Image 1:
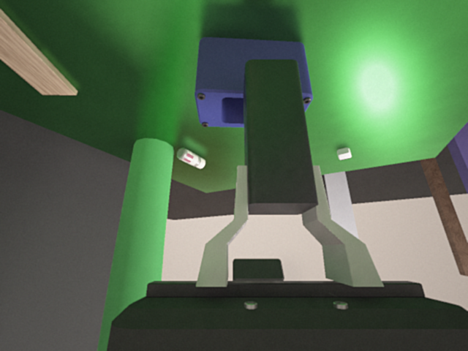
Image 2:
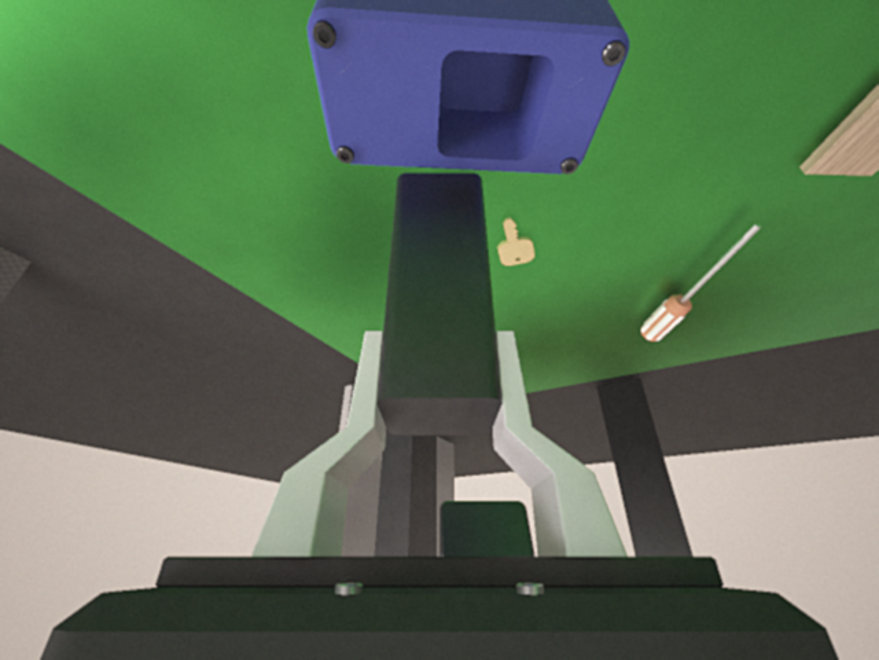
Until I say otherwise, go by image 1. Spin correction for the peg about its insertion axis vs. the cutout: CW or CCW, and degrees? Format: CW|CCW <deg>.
CW 3.2
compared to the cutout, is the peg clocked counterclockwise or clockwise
counterclockwise
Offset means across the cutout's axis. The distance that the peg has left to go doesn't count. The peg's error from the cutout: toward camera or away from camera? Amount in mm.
Toward camera, 35.1 mm.
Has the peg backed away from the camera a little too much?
No
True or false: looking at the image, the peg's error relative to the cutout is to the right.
True
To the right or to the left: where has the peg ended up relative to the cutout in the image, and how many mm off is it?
To the right, 21.3 mm
